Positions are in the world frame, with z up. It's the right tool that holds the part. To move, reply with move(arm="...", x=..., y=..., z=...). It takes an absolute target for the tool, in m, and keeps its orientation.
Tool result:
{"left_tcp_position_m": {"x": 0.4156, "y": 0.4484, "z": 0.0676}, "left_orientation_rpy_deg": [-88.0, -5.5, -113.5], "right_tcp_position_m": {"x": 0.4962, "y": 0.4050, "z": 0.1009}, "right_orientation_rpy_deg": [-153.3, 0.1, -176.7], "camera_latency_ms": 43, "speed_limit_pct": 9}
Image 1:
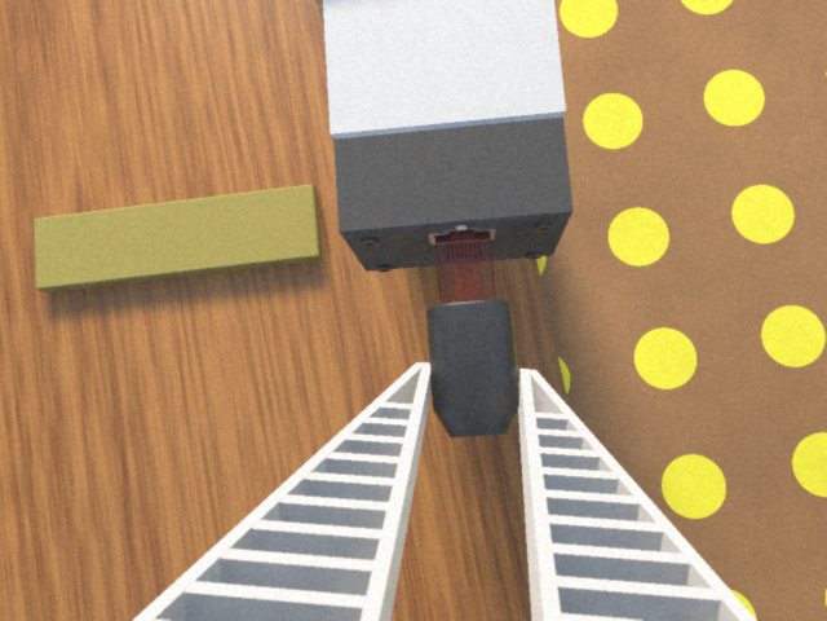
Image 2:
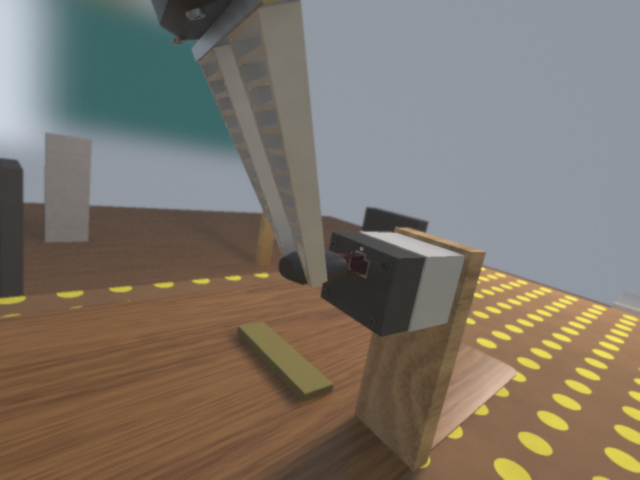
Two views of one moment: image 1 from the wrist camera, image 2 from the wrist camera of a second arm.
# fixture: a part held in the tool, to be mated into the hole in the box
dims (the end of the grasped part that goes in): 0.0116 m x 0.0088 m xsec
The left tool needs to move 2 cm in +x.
move(arm="left", x=0.4356, y=0.4484, z=0.0676)
